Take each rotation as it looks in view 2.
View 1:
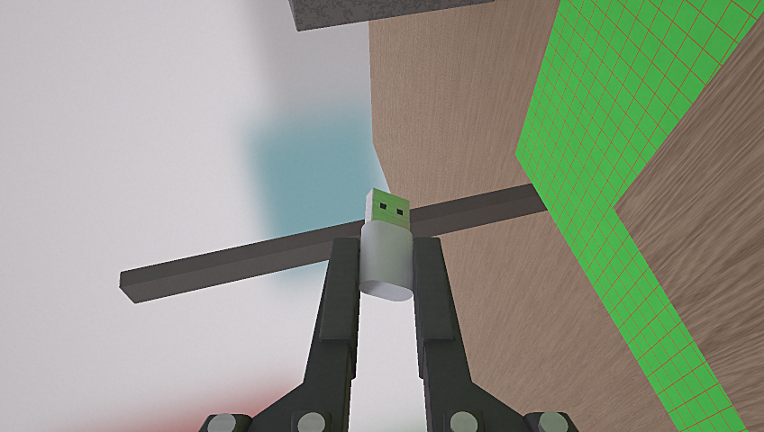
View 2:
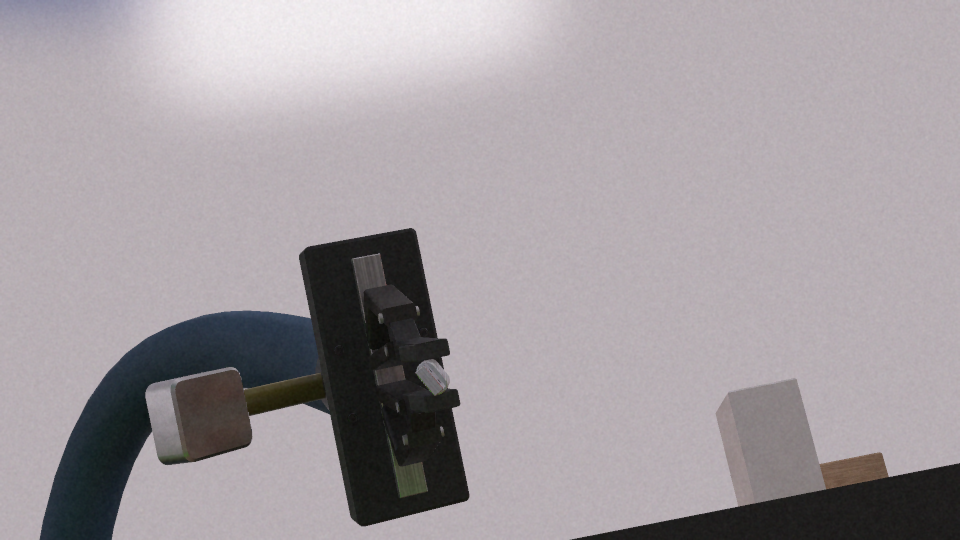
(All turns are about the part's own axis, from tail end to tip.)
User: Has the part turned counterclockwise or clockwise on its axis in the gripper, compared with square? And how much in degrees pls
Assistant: Counterclockwise, 29°

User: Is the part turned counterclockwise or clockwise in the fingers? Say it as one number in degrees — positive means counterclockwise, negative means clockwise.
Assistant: 29

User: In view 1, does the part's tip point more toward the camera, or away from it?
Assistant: Away
